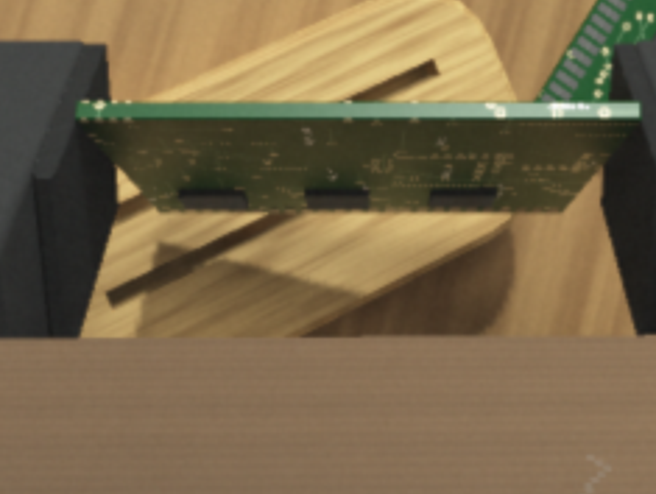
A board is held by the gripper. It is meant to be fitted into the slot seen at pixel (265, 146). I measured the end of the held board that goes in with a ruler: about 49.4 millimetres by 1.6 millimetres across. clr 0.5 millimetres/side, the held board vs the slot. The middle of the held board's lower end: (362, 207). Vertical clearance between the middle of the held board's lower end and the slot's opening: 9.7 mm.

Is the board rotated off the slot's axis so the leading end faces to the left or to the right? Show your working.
Leading end at (362, 207)
50 mm back along its center line: (359, 115)
If it were straight, that would be at (487, 261)
The difference has a component of 118.6 px to the left
At about 10.96 px/mm, that's 118.6 / 10.96 = 10.8 mm
Its rear end leans asin(10.8 / 50) = 12° that way, so its leading end points to the right
So: Right
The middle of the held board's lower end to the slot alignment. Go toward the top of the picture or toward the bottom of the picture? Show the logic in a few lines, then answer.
Leading end at (362, 207), slot at (265, 146)
Gap along the axis ≈ 9.7 mm
Pushed straight in, it lands at (346, 199)
Its miss has a component of 55.0 px toward the bottom of the picture
Scale that way ≈ 7.85 px/mm
Offset = 55.0 / 7.85 = 7.0 mm
So: Up
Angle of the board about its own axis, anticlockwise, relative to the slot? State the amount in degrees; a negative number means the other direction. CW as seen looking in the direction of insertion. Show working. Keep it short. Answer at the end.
Across its leading end, its midline runs from (165, 207) to (558, 206)
Matched to the slot, that would run from (180, 295) to (535, 123)
So it's rolled about 26° clockwise
So: -26
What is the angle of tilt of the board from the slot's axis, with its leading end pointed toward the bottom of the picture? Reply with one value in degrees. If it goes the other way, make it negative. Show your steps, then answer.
Leading end at (362, 207)
50 mm back along its center line: (359, 115)
If it were straight, that would be at (487, 261)
The difference has a component of 145.6 px toward the top of the picture
At about 11.54 px/mm, that's 145.6 / 11.54 = 12.6 mm
Its rear end leans asin(12.6 / 50) = 15° that way, so its leading end points toward the bottom of the picture
So: +15
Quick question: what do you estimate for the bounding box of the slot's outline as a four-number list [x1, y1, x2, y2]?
[75, 57, 440, 242]
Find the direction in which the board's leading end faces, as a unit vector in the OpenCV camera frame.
[-0.02, 0.36, 0.93]
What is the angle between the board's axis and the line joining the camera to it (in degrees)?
9
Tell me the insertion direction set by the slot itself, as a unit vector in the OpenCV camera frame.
[-0.25, 0.11, 0.96]
